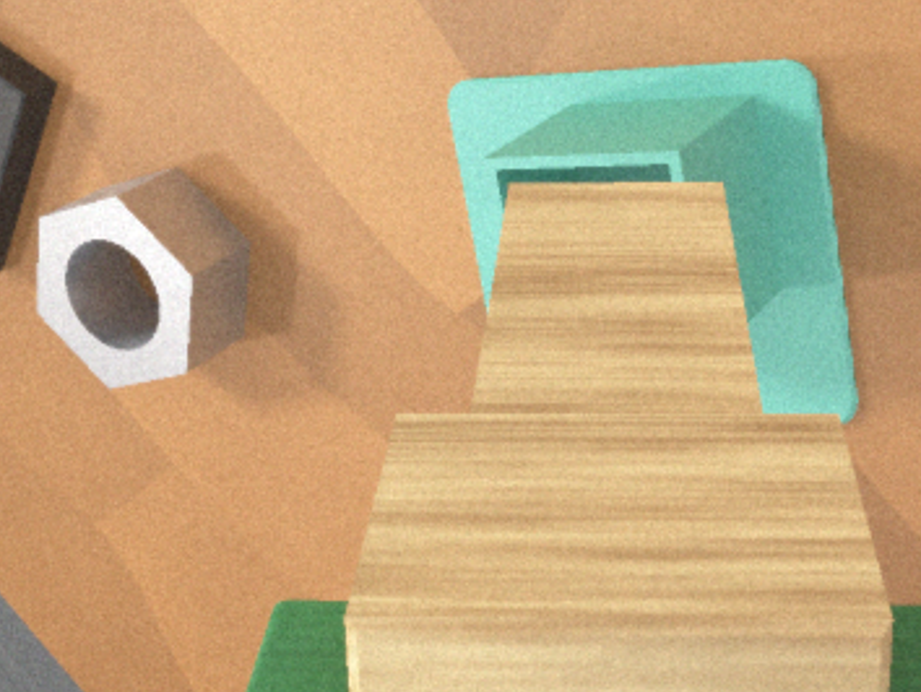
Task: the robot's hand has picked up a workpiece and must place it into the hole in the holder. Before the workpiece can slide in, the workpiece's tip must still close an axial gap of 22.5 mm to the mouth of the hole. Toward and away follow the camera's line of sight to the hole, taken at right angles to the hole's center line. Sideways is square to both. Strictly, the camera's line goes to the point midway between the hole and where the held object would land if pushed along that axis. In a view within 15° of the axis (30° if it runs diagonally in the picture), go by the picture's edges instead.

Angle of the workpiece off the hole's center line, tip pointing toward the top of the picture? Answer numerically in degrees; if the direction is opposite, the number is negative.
16

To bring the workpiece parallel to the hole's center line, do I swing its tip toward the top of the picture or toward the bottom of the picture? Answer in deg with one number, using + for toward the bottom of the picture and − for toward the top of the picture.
16

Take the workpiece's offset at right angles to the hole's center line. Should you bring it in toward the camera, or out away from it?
Out away from it

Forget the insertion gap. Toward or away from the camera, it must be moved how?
Away from the camera

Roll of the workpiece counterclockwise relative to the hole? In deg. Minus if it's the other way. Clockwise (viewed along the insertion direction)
-10

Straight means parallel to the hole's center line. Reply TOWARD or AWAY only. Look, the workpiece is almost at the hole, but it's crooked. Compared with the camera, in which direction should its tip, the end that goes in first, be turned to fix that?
TOWARD

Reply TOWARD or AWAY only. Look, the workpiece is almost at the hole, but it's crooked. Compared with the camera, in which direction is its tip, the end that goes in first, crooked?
AWAY

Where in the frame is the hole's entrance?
(595, 258)

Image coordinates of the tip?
(615, 282)

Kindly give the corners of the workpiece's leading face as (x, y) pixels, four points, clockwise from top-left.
(509, 183), (722, 182), (719, 377), (513, 377)

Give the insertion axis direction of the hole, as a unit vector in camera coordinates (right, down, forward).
[0.46, -0.35, 0.81]

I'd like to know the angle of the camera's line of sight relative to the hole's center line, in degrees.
33 degrees

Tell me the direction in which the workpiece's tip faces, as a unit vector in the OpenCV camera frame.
[0.05, -0.36, 0.93]

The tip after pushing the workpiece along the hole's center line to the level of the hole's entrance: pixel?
(675, 232)

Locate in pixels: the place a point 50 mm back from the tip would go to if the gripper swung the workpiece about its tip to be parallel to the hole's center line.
(450, 420)
